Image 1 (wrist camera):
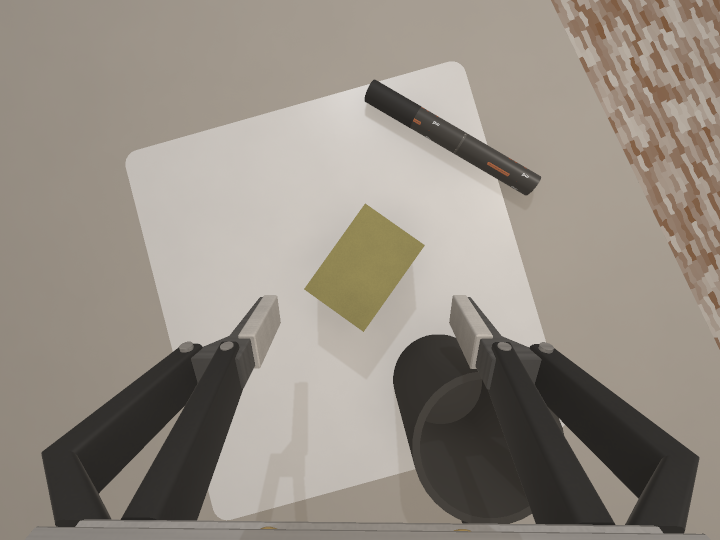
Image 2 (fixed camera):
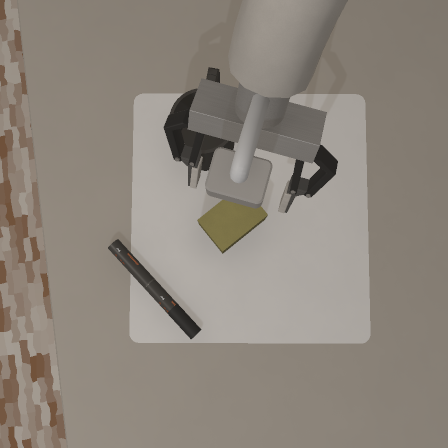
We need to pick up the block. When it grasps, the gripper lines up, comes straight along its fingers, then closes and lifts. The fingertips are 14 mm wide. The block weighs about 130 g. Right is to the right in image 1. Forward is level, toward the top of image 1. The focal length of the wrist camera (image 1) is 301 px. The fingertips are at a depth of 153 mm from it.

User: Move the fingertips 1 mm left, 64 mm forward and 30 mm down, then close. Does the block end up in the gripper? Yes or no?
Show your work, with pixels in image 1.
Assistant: Open fingertips: (293, 200) and (434, 199)
Their height above the table: 46 mm
Way in: clear.
The fingers overlap it by 9 mm from their tips.
They meet a corner or a slope.
That's too steep for friction to hold.
Answer: No

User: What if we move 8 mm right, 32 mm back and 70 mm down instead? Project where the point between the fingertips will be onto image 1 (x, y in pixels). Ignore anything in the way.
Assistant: (375, 344)

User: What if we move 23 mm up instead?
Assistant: (364, 314)
